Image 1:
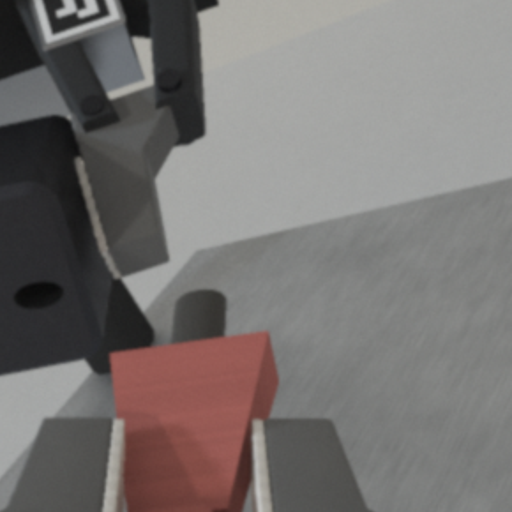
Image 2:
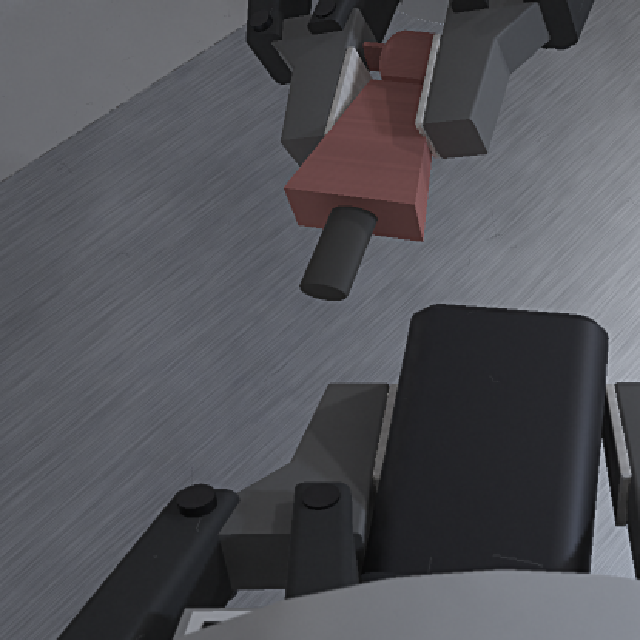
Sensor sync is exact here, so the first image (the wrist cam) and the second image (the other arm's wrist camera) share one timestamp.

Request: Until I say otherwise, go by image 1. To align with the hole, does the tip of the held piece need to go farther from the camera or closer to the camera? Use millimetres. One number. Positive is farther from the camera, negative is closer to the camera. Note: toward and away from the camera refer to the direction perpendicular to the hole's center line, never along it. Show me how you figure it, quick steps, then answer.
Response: Image 1: tip at [200, 301], hole at [39, 295]
Image 2: tip at [323, 292], hole at [480, 362]
Let g be the gap along the axis, d the offset away from image 1's camera, and s the offset to the right in image 1
s ≈ 26.8 mm
In image 1 it looks -6.6 mm out along the axis: 0.47 g + 0.87 d - 0.14 s = -6.6
In image 2 it looks 7.6 mm out along the axis: 0.9 g - 0.36 d - 0.23 s = 7.6
Solving: g = 11.5 mm, d = -9.5 mm
=> 9.5
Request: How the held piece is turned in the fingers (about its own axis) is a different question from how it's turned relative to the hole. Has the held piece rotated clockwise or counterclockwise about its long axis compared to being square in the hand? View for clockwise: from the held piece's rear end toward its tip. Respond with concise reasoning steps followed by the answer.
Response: Across its tip, its midline runs from [176, 304] to [225, 297]
Square in the fingers, that would run from [176, 300] to [225, 302]
So it's rolled about 13° counterclockwise
=> counterclockwise
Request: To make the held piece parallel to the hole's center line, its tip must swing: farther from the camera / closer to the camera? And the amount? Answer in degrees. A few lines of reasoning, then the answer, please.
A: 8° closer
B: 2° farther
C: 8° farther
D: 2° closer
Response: If it were straight, the held piece would be seen about 27° from end-on
It's seen about 35° from end-on
Its rear end leans 35 - 27 = 8° farther from the camera, so its tip points closer to the camera
=> C
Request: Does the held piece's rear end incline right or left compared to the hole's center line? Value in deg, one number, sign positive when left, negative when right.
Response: 2
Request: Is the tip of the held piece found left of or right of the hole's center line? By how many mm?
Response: right, 26.8 mm
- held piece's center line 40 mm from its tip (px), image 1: [186, 473]
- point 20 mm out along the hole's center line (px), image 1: [22, 353]
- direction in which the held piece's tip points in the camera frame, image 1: [0.02, -0.65, 0.76]
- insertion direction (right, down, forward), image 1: [-0.04, -0.55, 0.84]
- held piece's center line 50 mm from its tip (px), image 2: [404, 92]
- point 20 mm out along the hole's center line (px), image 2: [496, 255]
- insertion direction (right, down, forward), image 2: [-0.11, 0.91, -0.41]
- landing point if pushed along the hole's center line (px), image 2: [308, 352]
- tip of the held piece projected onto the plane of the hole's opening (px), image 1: [200, 270]
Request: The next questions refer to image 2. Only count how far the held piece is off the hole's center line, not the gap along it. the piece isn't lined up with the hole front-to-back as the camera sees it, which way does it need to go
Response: forward, toward the camera
